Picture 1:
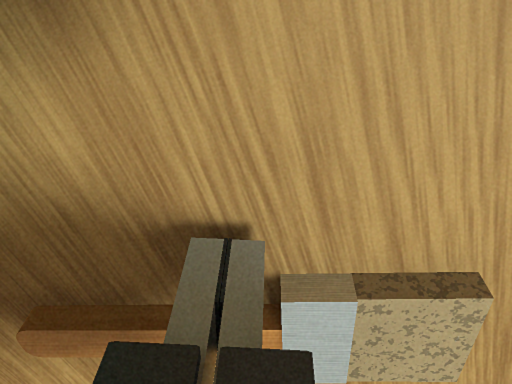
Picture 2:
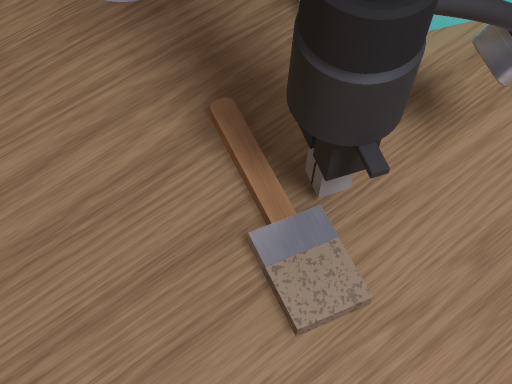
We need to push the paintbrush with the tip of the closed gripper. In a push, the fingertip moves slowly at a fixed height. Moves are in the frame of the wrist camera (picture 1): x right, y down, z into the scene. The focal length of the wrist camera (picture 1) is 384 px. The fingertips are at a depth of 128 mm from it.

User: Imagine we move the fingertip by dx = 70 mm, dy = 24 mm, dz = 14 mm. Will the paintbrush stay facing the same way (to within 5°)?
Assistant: No

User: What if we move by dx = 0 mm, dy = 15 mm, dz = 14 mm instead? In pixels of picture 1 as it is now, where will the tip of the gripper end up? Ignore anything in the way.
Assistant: [231, 297]

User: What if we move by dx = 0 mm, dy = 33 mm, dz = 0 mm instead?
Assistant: [228, 363]

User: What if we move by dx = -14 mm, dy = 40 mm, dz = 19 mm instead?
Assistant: [195, 359]

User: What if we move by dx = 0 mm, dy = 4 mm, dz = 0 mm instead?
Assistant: [227, 275]

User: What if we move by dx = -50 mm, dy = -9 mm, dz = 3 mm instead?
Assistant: [83, 235]

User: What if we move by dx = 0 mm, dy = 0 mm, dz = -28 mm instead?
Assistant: [221, 283]
